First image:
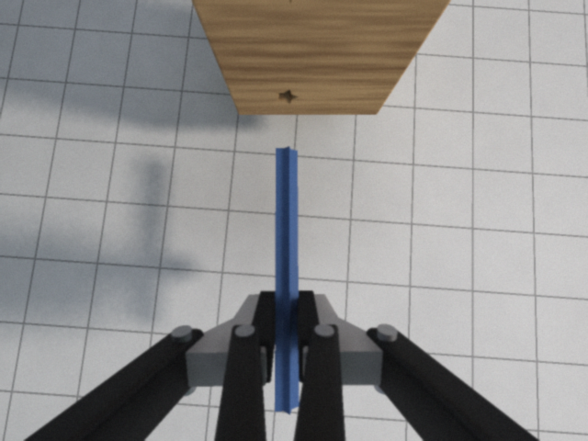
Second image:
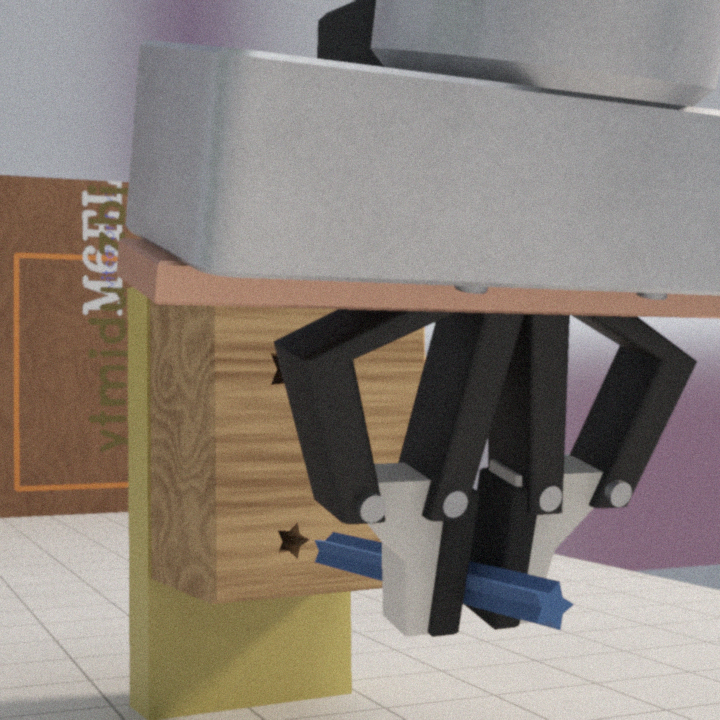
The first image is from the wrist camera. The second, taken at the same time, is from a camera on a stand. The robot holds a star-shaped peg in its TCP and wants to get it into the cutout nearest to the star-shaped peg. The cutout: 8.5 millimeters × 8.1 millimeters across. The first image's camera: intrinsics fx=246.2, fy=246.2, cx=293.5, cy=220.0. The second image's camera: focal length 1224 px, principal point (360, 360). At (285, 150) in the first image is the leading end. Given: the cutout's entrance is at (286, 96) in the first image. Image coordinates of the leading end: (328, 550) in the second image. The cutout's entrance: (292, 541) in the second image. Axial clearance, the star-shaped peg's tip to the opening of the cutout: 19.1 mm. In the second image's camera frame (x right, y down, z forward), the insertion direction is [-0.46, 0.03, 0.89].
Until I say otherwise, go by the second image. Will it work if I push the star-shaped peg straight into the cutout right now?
Yes. It's lined up and straight, so slide it straight in.
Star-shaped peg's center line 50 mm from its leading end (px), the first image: (285, 302)
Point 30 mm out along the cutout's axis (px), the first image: (286, 182)
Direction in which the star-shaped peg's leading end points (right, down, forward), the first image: [0.00, -1.00, 0.10]
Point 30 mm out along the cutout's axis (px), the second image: (351, 555)
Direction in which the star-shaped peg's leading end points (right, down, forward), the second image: [-0.46, 0.03, 0.89]
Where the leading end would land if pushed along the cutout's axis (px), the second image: (291, 541)
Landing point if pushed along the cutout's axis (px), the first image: (285, 96)
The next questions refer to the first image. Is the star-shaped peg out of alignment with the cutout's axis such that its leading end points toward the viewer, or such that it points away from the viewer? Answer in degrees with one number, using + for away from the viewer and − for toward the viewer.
0
